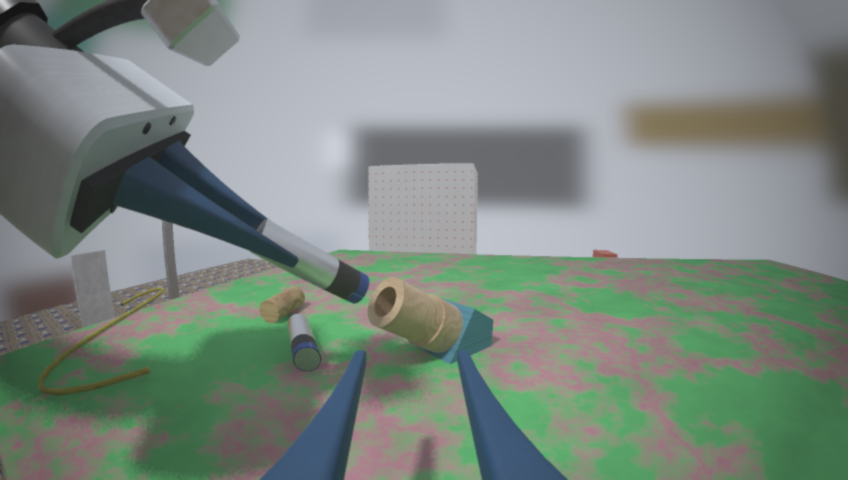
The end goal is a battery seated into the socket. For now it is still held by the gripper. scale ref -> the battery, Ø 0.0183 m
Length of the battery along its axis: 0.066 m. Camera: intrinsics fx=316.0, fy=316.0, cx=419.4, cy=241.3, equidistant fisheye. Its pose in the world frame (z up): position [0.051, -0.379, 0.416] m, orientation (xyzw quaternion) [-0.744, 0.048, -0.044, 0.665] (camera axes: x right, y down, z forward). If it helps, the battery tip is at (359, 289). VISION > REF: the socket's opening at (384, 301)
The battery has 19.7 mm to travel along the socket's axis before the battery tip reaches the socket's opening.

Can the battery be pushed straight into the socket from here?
Yes. It's lined up and straight, so slide it straight in.
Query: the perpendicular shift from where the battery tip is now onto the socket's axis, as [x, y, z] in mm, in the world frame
[0.0, 0.0, 0.0]
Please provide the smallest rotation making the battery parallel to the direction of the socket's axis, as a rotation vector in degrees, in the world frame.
[0, 0, 0]
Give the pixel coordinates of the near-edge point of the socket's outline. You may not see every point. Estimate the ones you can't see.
(393, 305)
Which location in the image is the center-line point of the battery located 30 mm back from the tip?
(315, 266)
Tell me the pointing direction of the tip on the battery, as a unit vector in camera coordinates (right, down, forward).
[0.67, 0.46, 0.58]
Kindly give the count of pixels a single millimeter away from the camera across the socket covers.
1.0
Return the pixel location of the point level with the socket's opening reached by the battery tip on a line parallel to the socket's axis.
(384, 301)
